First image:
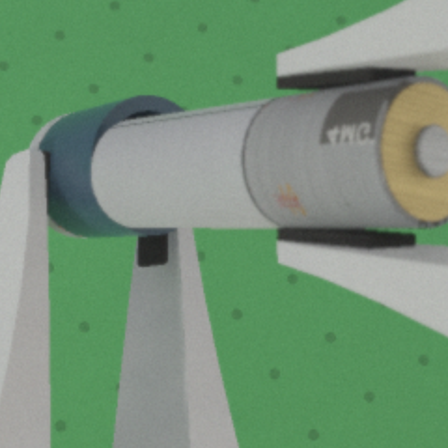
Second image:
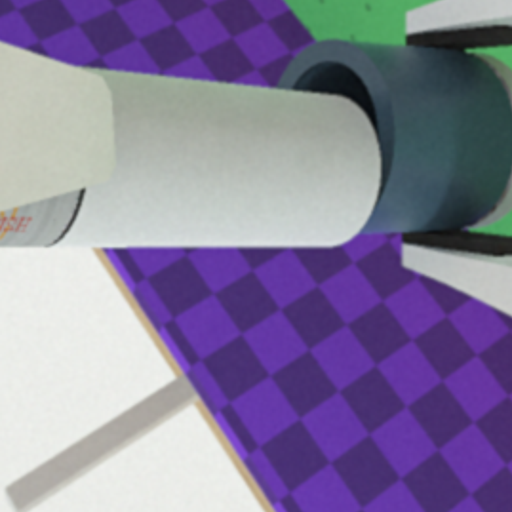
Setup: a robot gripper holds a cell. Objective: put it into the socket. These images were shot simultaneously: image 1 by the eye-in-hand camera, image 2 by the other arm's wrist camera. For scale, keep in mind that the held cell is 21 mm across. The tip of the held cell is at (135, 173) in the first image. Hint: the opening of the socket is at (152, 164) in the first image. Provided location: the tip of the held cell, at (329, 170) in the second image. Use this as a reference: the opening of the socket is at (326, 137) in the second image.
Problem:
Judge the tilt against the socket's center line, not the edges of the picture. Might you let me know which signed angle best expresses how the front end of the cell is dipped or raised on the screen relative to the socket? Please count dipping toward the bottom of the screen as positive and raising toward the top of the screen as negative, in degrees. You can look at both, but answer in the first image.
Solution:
-2°
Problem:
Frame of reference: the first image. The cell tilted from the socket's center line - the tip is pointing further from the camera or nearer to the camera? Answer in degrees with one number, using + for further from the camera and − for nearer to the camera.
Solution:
-2
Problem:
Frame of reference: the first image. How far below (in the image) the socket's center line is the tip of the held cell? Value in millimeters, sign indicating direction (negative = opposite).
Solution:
1.3
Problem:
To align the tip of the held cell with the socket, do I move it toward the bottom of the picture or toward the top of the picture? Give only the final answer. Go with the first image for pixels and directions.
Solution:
Up
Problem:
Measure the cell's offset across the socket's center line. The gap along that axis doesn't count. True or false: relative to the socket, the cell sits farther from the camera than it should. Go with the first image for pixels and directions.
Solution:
False
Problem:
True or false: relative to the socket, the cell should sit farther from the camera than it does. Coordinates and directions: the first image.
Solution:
True
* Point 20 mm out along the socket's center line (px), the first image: (213, 155)
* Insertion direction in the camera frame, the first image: [-0.51, 0.08, 0.85]
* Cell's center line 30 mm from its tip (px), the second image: (145, 160)
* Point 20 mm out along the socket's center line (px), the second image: (208, 134)
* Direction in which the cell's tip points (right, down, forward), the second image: [0.81, 0.07, 0.59]
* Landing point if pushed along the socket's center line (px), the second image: (337, 170)
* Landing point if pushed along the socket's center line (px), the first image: (131, 174)
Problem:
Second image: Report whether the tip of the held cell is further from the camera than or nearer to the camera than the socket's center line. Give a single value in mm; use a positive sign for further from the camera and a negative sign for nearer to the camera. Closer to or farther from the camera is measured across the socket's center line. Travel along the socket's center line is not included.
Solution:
-2.5
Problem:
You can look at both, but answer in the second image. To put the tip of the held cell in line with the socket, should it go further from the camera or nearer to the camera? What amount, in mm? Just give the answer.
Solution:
Further, 2.5 mm
